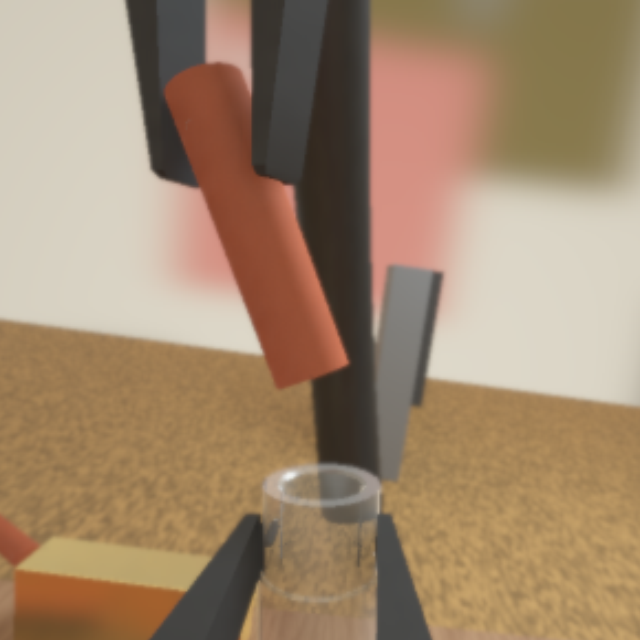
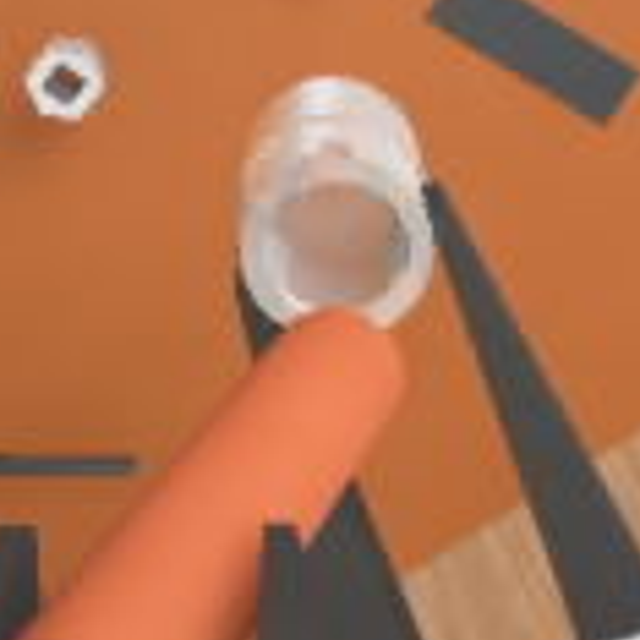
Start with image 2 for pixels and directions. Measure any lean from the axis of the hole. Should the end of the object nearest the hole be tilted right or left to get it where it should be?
left

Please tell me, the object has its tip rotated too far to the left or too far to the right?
Too far to the right.

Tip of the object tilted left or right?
Right

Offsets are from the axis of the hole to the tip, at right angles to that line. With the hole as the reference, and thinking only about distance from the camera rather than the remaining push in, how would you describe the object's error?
Further from the camera than the target

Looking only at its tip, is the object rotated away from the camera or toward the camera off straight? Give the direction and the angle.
Toward the camera, 3.8°
